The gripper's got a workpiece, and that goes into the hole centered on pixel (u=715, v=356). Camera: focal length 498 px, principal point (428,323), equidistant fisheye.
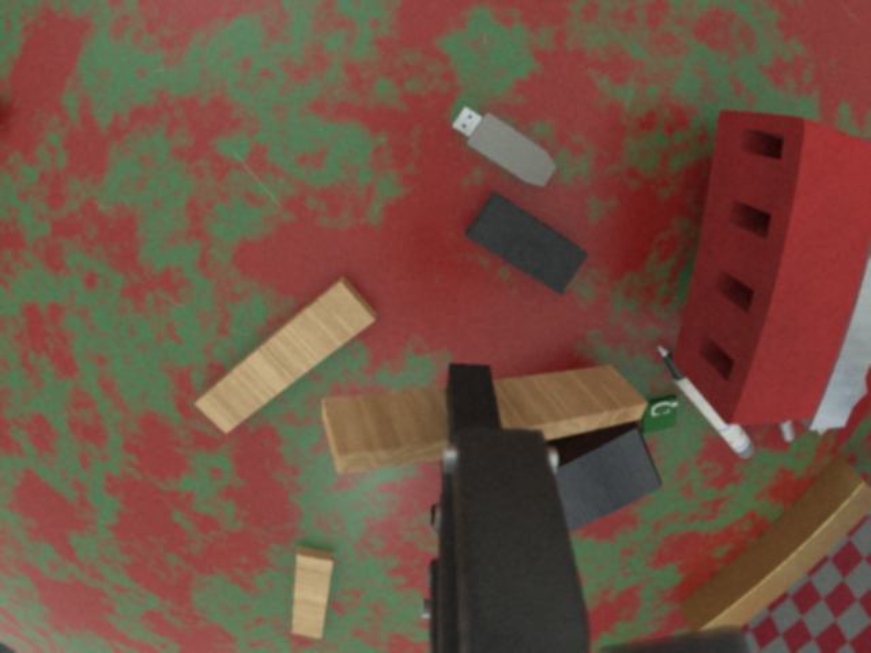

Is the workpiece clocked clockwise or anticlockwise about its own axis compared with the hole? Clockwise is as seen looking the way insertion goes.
clockwise

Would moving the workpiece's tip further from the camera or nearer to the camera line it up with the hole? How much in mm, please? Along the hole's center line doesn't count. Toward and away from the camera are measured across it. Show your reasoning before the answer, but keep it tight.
Tip at (625,391), hole at (715,356)
Gap along the axis ≈ 30.7 mm
Pushed straight in, it lands at (709,390)
Its miss has a component of 5.1 px further from the camera
Scale that way ≈ 1.7 px/mm
Offset = 5.1 / 1.7 = 3.0 mm
=> 3.0 mm nearer

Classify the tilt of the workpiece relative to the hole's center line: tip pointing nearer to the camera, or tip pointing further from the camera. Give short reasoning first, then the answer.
If it were straight, the workpiece would be seen about 66° from end-on
It's seen about 47° from end-on
Its rear end leans 66 - 47 = 19° nearer to the camera, so its tip points further from the camera
=> further
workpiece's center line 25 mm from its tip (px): (559,403)
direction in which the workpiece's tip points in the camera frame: [0.93, -0.06, 0.36]
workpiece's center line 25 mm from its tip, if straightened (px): (546,390)
